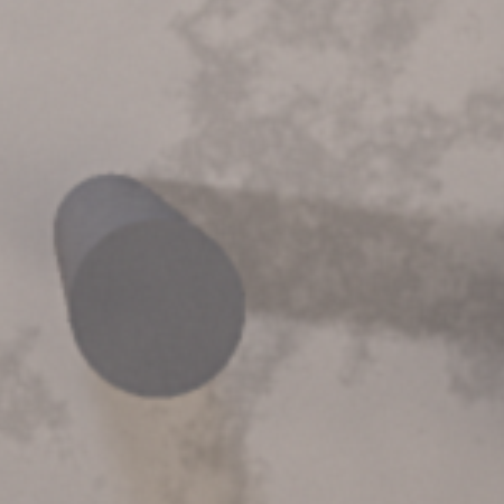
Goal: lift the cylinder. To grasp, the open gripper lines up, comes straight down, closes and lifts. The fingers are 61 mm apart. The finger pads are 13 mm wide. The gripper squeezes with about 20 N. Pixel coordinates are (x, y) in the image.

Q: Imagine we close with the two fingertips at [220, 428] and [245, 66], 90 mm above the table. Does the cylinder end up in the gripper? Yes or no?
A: No
